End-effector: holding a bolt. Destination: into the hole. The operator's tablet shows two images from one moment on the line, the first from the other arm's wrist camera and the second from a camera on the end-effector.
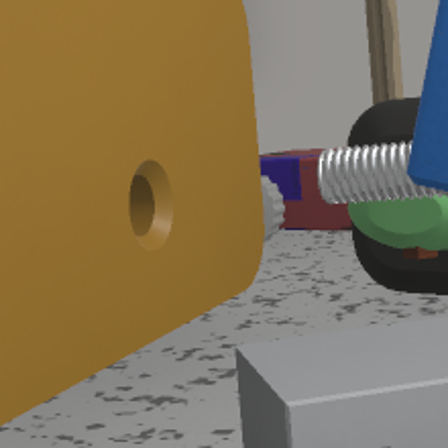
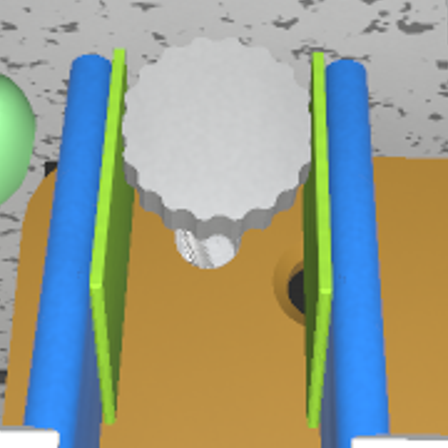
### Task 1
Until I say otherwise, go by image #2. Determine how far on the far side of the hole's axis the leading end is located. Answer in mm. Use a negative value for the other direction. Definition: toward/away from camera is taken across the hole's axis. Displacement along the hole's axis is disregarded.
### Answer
-3

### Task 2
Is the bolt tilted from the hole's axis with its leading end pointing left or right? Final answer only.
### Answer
left

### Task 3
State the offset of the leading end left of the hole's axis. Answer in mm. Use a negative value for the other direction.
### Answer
14

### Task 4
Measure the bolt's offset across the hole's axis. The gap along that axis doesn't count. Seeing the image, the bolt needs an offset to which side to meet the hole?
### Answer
The right

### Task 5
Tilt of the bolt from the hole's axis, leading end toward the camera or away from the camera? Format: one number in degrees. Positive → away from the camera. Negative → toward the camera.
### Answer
1.5
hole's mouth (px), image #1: (152, 205)
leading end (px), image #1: (326, 176)
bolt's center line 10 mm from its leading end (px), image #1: (396, 171)
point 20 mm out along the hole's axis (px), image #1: (291, 199)
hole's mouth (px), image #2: (319, 282)
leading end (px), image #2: (208, 237)
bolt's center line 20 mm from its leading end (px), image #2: (213, 177)
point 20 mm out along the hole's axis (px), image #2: (330, 228)
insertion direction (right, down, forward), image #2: [-0.01, 0.52, 0.86]
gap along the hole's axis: 20 mm
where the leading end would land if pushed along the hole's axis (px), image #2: (208, 290)
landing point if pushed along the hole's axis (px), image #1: (197, 182)
